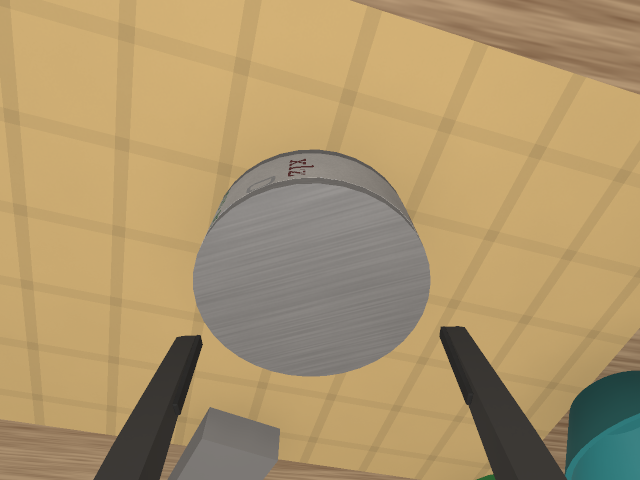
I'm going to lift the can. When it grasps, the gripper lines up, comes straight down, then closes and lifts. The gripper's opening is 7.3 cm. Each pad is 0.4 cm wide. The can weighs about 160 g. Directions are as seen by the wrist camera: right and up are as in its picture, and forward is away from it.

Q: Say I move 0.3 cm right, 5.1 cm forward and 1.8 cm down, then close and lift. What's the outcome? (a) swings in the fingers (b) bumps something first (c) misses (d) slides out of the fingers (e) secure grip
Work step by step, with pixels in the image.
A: Open fingertips: (243, 351) and (411, 345)
Their height above the table: 2.3 cm
Way in: clear.
The fingers overlap it by 1.2 cm from their tips.
They meet a corner or a slope.
That's too steep for friction to hold.
Answer: d

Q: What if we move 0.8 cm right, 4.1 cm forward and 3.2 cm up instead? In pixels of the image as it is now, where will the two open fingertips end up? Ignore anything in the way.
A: (251, 236) and (430, 230)

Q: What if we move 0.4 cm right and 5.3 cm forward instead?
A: (247, 309) and (413, 303)
